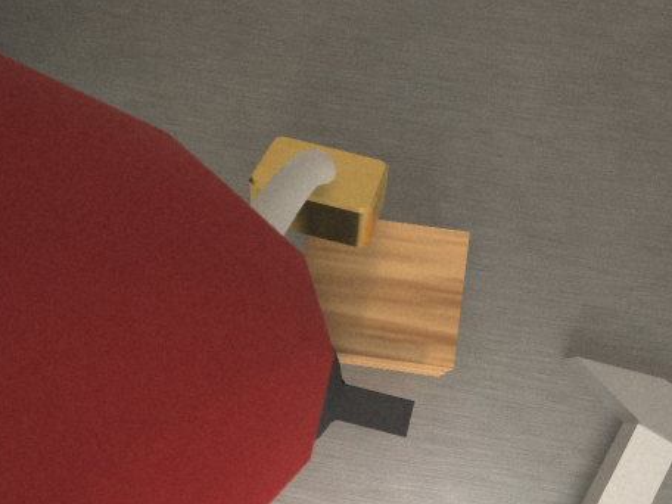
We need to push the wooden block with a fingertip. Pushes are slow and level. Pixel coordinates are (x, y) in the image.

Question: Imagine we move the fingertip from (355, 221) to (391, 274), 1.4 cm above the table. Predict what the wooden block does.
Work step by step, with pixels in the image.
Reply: In the image, it goes mostly down.
The center of mass is at (381, 302). Projected to the push's height, it's at (382, 310).
The push's line passes right of the center of mass.
Pushing down, right of the center of mass, turns it clockwise.
Answer: It slides, and turns clockwise by about 5° (seen from above).
